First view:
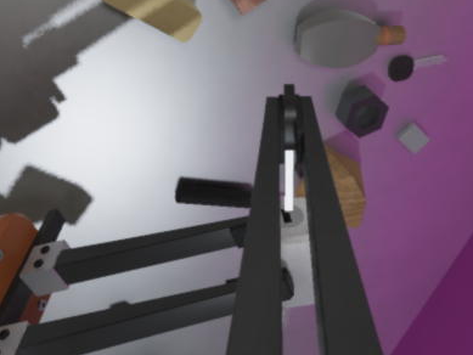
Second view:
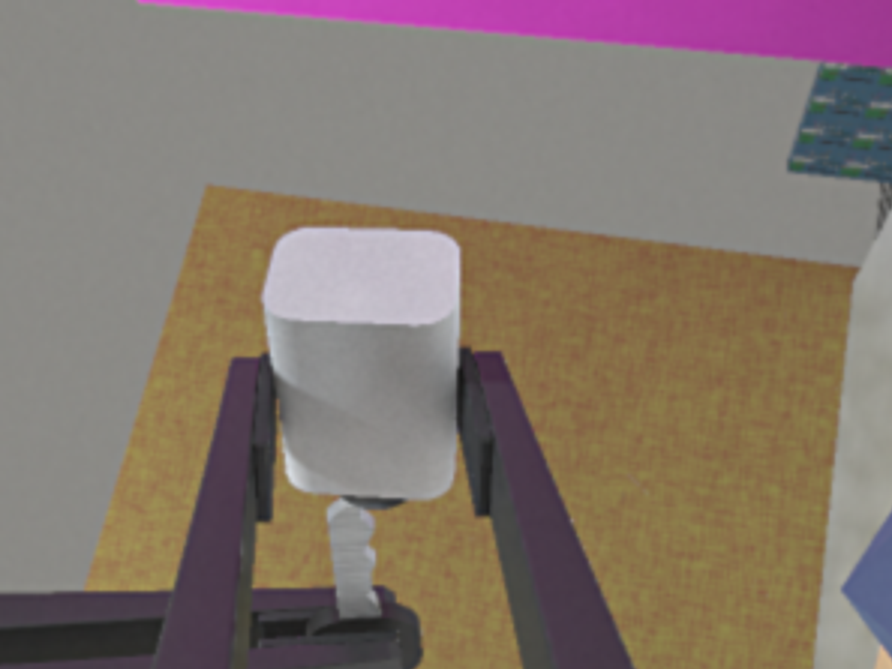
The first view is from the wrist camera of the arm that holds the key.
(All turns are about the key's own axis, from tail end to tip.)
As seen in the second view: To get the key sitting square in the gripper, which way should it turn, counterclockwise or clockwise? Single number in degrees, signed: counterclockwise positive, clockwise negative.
0
